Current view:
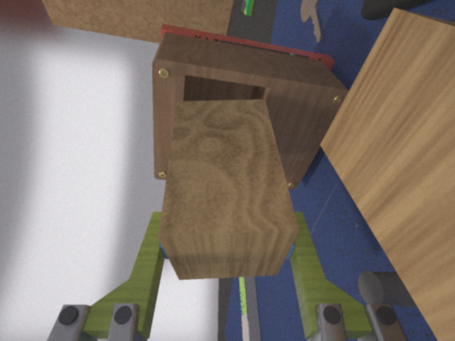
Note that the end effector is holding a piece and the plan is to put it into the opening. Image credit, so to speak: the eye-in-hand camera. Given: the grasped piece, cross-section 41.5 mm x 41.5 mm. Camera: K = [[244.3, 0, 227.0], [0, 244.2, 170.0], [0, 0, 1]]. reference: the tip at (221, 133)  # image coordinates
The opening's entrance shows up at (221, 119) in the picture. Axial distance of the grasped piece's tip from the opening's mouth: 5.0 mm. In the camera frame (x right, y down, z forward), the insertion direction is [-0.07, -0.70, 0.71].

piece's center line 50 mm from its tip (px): (226, 215)
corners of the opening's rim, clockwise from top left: (185, 74), (270, 88), (249, 152), (180, 145)
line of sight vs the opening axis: 32°
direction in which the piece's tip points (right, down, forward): [-0.05, -0.76, 0.64]
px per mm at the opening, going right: 1.9
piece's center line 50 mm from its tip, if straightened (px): (229, 209)
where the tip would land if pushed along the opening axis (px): (221, 128)
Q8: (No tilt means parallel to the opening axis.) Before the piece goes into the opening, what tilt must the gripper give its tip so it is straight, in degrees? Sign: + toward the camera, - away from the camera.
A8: -5°
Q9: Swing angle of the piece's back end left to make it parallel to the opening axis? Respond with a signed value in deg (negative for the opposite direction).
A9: -2
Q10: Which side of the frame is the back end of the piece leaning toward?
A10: Left
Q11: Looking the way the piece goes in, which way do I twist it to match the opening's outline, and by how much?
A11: Clockwise, 11°
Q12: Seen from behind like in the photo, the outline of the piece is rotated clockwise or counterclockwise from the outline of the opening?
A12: counterclockwise
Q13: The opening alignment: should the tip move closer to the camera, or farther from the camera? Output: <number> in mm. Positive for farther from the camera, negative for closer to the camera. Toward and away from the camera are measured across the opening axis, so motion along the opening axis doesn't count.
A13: -6
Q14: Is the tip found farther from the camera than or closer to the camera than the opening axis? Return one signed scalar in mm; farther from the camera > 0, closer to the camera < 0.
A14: 6
